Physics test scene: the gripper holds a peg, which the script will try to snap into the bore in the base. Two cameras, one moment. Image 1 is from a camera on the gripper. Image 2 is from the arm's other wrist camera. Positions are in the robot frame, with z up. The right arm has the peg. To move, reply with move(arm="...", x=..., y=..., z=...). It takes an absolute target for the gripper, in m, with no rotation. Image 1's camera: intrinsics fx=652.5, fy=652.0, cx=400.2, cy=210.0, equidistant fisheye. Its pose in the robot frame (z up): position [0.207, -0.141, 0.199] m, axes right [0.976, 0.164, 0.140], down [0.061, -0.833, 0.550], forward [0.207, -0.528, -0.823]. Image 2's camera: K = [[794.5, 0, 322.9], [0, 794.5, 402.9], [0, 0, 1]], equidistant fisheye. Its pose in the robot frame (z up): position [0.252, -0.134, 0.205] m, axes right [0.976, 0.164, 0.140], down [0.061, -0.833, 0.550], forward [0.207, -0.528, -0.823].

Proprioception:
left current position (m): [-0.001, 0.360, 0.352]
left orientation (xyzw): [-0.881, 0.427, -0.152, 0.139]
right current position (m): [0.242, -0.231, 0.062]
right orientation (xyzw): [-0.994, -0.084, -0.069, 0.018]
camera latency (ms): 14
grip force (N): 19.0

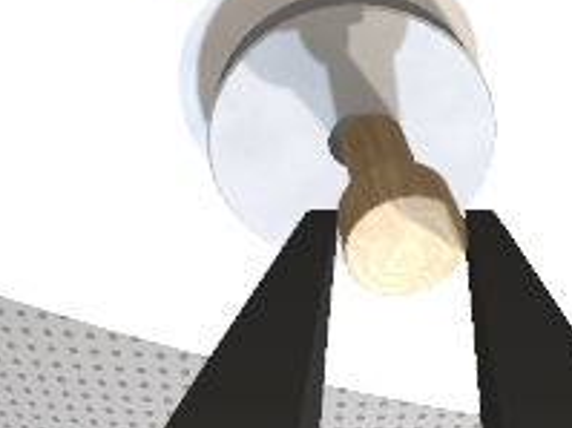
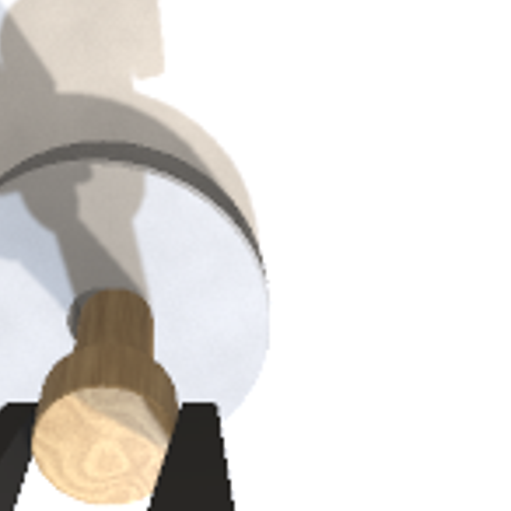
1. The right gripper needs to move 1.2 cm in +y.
move(arm="right", x=0.242, y=-0.219, z=0.062)
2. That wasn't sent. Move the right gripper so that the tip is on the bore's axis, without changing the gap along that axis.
move(arm="right", x=0.238, y=-0.233, z=0.062)
